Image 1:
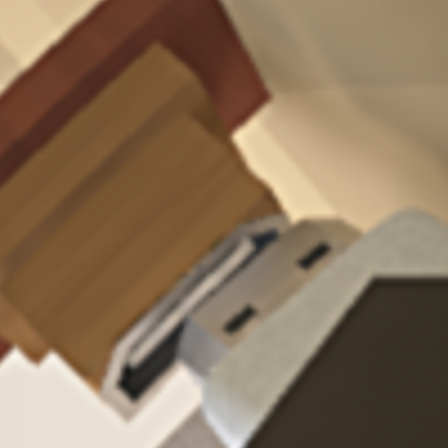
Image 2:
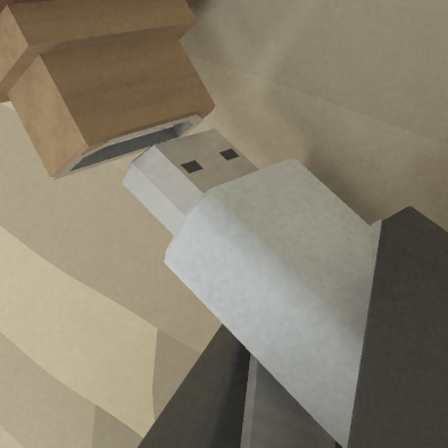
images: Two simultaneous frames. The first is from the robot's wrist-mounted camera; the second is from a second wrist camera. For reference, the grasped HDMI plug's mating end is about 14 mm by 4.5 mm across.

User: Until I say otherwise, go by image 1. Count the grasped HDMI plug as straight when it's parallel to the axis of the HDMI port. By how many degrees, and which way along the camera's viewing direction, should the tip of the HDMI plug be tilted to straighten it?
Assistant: 21° toward the camera
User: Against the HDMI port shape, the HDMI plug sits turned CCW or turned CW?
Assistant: CW
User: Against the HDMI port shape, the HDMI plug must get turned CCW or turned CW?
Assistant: CCW
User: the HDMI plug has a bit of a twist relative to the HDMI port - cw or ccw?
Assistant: cw
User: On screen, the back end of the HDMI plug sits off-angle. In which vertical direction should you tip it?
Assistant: Down
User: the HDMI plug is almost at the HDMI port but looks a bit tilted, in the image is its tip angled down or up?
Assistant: its tip is angled down.
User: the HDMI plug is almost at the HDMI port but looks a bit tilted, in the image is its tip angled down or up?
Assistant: its tip is angled down.
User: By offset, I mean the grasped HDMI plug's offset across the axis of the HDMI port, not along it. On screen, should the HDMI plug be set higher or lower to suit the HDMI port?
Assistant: lower
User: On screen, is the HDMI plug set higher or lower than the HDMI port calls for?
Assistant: higher
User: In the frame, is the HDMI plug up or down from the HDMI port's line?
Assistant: It's up from the line in the frame.
